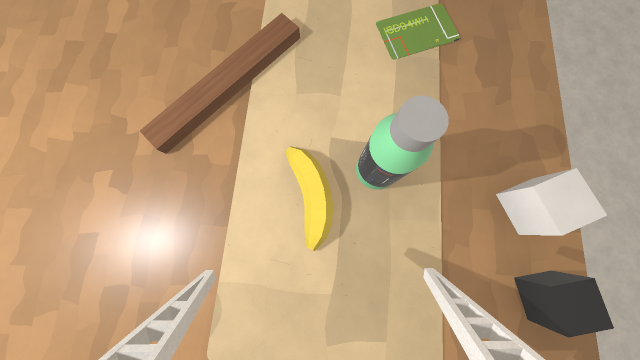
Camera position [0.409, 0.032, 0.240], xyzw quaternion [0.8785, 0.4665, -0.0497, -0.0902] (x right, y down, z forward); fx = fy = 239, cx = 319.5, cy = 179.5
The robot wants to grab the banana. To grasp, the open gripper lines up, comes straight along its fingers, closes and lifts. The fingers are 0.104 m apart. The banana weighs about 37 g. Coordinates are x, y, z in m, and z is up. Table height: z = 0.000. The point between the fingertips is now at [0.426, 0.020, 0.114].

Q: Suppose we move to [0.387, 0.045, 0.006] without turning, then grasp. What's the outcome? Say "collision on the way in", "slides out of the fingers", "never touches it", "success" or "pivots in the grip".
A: success

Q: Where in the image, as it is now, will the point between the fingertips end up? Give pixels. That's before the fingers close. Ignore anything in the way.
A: [318, 203]

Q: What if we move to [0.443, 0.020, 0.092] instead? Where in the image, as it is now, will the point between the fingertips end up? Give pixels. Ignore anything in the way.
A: [335, 292]

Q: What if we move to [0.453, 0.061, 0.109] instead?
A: [414, 269]
